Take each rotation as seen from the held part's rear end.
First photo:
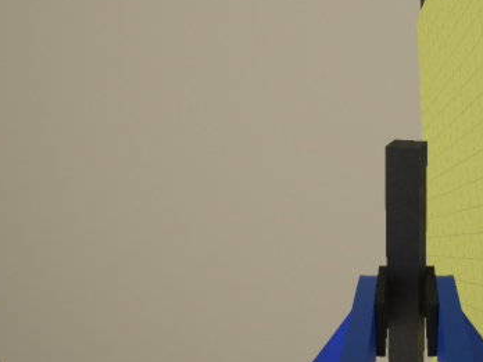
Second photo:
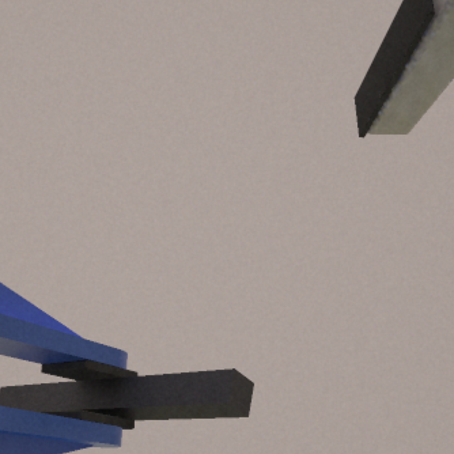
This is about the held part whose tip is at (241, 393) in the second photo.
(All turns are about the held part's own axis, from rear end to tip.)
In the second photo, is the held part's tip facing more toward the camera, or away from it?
toward
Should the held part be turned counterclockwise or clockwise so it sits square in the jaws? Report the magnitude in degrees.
15 degrees clockwise
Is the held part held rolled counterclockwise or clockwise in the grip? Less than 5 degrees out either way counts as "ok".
counterclockwise
